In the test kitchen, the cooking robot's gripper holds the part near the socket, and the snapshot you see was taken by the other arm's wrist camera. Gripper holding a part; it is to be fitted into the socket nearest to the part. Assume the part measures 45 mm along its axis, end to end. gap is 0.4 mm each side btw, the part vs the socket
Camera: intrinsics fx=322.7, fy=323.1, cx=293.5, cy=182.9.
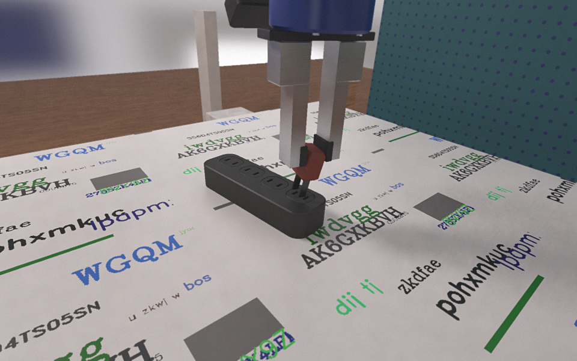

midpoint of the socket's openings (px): [300, 195]
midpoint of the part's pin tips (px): [298, 193]
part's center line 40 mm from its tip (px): [310, 152]
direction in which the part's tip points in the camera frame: [-0.25, 0.85, 0.46]
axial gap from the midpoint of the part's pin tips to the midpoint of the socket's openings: 4 mm
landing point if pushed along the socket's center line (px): [297, 196]
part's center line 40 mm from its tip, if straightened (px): [300, 151]
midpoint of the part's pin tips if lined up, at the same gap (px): [300, 191]
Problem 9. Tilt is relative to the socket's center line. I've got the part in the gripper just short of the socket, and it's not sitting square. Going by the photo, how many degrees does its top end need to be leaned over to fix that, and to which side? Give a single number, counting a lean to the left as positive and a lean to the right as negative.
11.9°
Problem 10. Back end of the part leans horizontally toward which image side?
Right
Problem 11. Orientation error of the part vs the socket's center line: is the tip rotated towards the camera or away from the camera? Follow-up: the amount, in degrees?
towards, 0.9 deg
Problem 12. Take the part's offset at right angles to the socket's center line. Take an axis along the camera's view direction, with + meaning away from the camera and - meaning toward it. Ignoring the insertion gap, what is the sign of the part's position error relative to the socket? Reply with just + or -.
-
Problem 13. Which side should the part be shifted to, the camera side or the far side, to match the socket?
The far side, 3 mm.
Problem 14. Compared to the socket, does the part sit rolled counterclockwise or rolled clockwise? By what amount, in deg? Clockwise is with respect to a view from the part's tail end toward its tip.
Unclear from this view: probably between 44.0 deg clockwise and 14.0 deg clockwise. A closer look or another angle would help.
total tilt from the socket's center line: 11.9 deg
